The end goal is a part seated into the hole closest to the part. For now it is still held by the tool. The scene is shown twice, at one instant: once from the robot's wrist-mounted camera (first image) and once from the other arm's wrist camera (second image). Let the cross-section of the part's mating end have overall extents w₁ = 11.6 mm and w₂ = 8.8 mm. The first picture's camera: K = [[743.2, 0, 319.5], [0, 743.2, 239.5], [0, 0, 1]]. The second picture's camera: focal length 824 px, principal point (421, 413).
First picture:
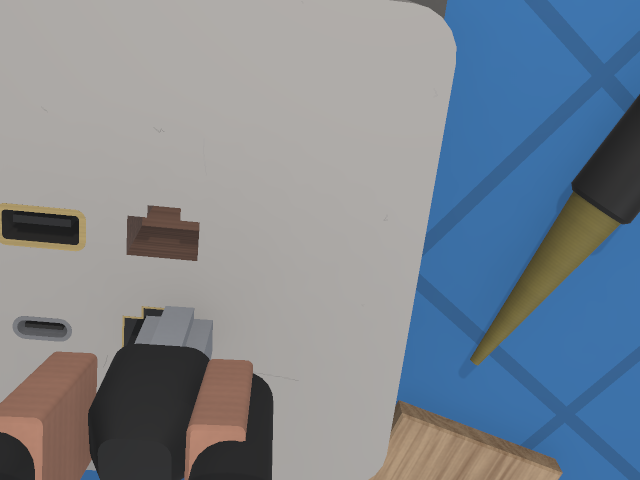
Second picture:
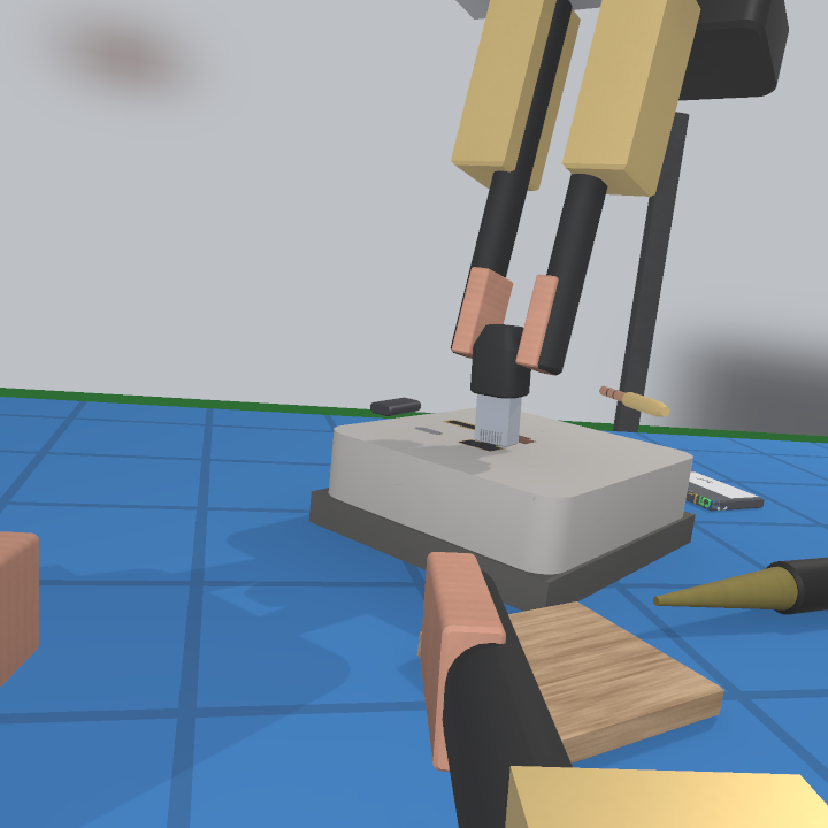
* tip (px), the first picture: (180, 333)
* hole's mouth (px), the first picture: (158, 338)
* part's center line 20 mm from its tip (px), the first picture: (157, 399)
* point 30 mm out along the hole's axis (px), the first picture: (124, 439)
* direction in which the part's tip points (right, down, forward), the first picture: [0.00, -0.39, 0.92]
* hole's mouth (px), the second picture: (480, 445)
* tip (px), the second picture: (496, 442)
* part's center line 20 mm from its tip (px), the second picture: (500, 376)
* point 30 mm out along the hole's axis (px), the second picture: (492, 347)
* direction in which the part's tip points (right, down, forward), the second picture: [-0.05, 0.98, 0.20]
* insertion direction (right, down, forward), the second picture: [-0.11, 0.98, 0.19]
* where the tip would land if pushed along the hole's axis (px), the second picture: (495, 447)
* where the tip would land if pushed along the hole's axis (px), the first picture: (181, 329)
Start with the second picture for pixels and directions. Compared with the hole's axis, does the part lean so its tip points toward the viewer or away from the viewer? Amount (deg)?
away, 1°
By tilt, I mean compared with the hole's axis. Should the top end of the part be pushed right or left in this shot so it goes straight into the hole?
Right.
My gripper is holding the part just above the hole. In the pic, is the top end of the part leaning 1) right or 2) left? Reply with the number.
2
